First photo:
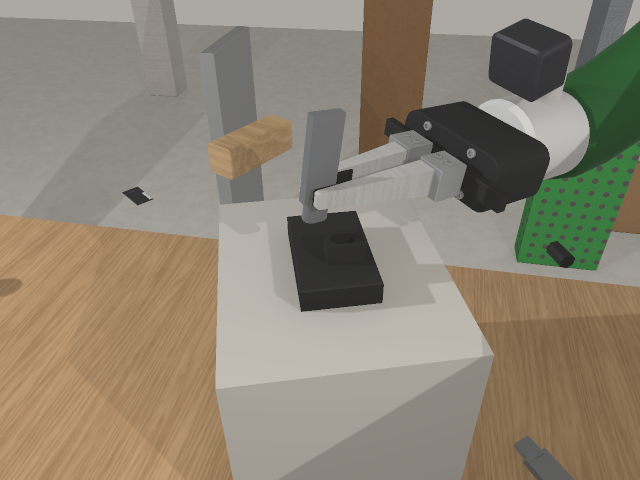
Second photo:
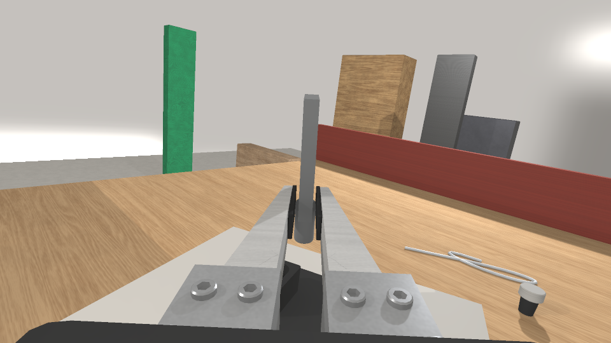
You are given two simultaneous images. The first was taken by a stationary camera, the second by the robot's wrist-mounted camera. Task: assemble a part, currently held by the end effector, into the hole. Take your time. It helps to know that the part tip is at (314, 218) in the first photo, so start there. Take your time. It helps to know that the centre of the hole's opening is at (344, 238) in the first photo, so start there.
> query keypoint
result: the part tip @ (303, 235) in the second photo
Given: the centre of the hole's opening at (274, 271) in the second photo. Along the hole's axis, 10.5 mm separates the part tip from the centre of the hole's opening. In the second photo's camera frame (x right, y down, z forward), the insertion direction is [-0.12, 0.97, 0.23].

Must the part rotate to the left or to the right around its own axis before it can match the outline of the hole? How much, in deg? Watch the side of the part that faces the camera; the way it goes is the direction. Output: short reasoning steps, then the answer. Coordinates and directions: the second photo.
Across its lower end, its midline runs from (294, 234) to (313, 235)
Matched to the hole, that would run from (295, 232) to (312, 237)
So it's rolled about 23° to the right
=> 23 degrees left

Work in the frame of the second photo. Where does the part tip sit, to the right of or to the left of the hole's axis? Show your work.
Lower end at (303, 235), hole at (274, 271)
Gap along the axis ≈ 10.5 mm
Pushed straight in, it lands at (300, 258)
Its miss has a component of 24.8 px to the right
Scale that way ≈ 2.56 px/mm
Offset = 24.8 / 2.56 = 9.7 mm
=> right

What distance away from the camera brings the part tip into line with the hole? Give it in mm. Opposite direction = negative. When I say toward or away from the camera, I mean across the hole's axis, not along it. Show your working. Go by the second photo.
The second photo: lower end at (303, 235), hole at (274, 271)
The first photo: lower end at (314, 218), hole at (344, 238)
Let g be the gap along the axis, d the offset away from the second photo's camera, and s the offset to the right in the second photo
s ≈ 9.7 mm
In the second photo it looks 14.8 mm out along the axis: 0.85 g + 0.53 d - 0.02 s = 14.8
In the first photo it looks 9.5 mm out along the axis: 0.82 g - 0.32 d + 0.48 s = 9.5
Solving: g = 10.4 mm, d = 11.6 mm
=> -11.6

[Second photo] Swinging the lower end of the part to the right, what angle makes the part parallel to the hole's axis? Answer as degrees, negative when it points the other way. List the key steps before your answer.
Lower end at (303, 235)
50 mm back along its center line: (311, 110)
If it were straight, that would be at (319, 109)
The difference has a component of 8.8 px to the left
At about 2.81 px/mm, that's 8.8 / 2.81 = 3.1 mm
Its rear end leans asin(3.1 / 50) = 4° that way, so its lower end points to the right
=> -4

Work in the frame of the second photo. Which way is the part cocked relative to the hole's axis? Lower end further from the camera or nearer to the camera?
further

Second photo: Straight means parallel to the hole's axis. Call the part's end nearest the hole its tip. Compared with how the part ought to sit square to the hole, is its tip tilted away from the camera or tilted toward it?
Away from the camera

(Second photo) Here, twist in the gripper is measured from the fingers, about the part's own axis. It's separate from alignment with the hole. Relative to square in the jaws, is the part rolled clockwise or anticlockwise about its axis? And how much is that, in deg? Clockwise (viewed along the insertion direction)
0 degrees
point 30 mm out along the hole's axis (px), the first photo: (345, 185)
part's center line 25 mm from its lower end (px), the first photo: (319, 173)
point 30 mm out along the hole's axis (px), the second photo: (282, 195)
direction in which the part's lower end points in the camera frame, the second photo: [-0.05, 0.94, 0.33]
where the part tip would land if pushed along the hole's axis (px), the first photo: (314, 235)
